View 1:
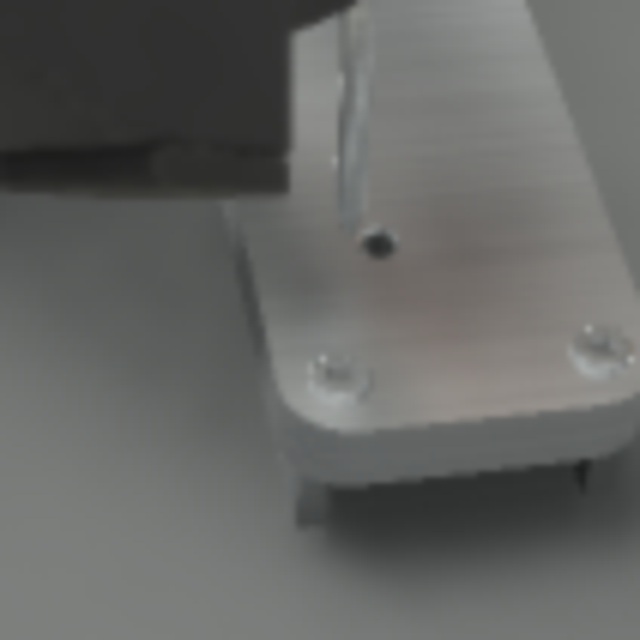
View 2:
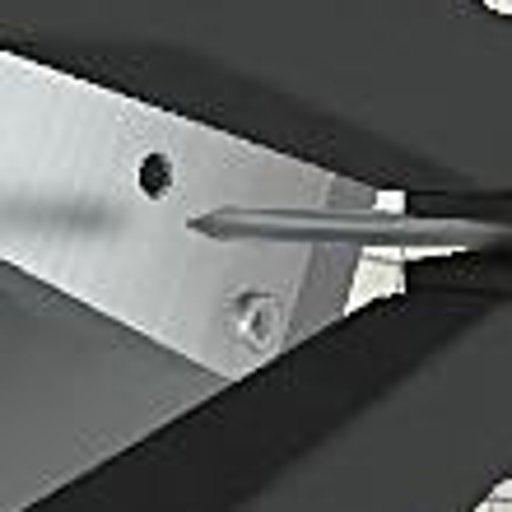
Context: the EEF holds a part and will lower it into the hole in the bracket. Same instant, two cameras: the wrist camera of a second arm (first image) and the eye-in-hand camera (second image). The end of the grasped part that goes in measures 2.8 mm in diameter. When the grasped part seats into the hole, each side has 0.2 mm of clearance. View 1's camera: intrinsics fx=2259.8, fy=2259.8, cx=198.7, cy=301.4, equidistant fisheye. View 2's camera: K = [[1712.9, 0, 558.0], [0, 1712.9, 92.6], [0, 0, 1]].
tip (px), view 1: (348, 236)
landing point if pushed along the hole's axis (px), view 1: (346, 261)
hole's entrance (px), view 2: (156, 175)
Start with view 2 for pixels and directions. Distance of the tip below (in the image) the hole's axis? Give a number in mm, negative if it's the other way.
3.9
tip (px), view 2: (187, 224)
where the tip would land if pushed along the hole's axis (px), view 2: (158, 222)
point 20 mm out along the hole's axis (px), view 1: (395, 82)
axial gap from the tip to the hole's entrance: 3.3 mm
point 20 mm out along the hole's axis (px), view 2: (348, 181)
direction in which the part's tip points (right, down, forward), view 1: [0.01, 0.74, 0.68]
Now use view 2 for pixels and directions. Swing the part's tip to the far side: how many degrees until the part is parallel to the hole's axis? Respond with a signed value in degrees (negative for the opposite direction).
-5
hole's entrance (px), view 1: (378, 242)
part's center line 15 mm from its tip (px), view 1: (354, 106)
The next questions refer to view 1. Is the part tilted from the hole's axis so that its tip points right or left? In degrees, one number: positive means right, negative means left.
2
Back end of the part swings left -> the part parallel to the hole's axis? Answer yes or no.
no
